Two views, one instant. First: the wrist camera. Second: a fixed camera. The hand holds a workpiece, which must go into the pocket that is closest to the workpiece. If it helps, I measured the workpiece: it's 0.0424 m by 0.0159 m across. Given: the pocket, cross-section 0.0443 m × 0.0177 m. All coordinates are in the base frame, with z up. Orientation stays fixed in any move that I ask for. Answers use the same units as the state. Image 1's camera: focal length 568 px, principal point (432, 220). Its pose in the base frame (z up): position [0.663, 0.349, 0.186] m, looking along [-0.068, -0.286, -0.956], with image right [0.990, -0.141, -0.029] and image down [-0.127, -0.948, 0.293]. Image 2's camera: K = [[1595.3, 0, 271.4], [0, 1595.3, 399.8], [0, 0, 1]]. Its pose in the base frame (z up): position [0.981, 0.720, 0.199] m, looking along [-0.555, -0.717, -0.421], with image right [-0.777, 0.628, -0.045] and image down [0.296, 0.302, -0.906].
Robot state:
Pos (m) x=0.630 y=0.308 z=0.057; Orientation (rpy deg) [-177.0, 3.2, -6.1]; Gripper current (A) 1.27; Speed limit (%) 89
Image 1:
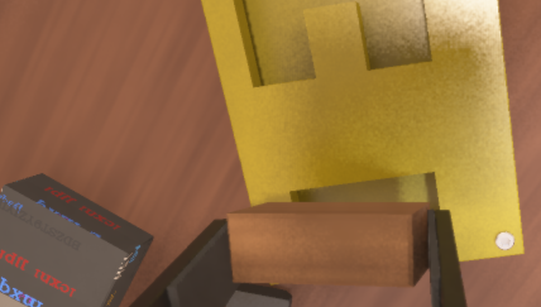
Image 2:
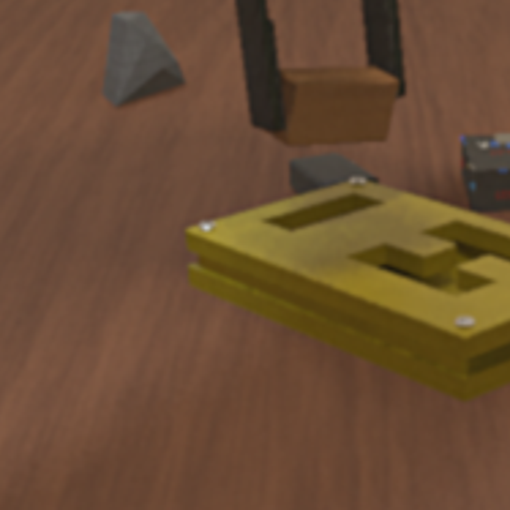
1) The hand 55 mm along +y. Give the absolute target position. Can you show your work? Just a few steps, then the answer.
Now at x=0.630 y=0.308 z=0.057
Move by x=0.000 y=0.055 z=0.000
x: 0.630 + 0.000 = 0.630
y: 0.308 + 0.055 = 0.363
z: 0.057 + 0.000 = 0.057
=> x=0.630 y=0.363 z=0.057
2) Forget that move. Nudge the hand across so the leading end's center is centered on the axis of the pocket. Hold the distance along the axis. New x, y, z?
x=0.630 y=0.306 z=0.057
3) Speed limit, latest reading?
89%
